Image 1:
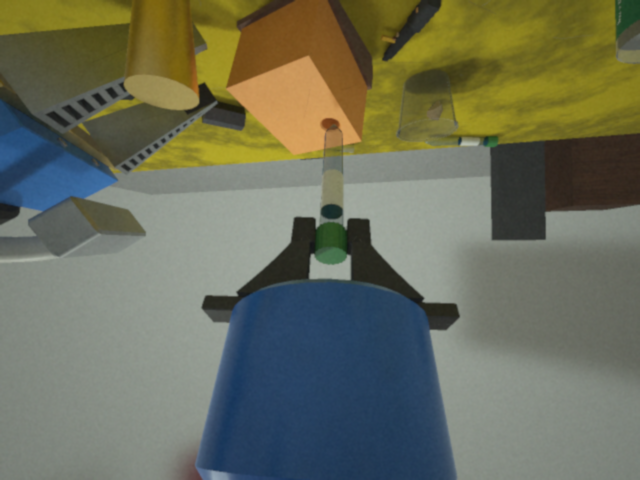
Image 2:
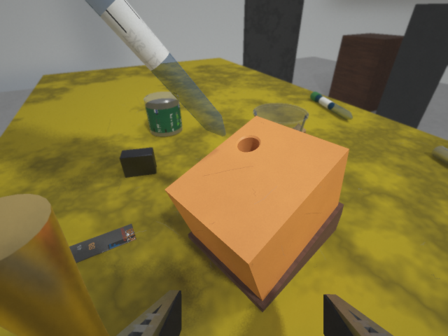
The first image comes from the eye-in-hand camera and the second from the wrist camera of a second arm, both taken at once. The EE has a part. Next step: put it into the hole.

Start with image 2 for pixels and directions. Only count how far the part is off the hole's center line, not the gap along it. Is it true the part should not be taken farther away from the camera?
Yes
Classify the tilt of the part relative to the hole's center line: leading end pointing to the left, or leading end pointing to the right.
Right
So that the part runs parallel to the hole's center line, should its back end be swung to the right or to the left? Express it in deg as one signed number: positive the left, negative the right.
-22
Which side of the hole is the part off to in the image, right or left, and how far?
Left, 13.0 mm
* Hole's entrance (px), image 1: (330, 125)
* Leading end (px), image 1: (334, 126)
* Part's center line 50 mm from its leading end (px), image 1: (332, 174)
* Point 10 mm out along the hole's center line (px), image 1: (328, 136)
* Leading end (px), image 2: (223, 134)
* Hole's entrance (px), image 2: (248, 143)
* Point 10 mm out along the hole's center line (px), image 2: (245, 130)
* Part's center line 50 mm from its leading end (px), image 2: (164, 66)
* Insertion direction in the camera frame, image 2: [0.22, 0.68, 0.70]
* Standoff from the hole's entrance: 10.0 mm
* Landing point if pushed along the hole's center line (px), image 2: (227, 146)
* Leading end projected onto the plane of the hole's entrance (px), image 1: (335, 113)
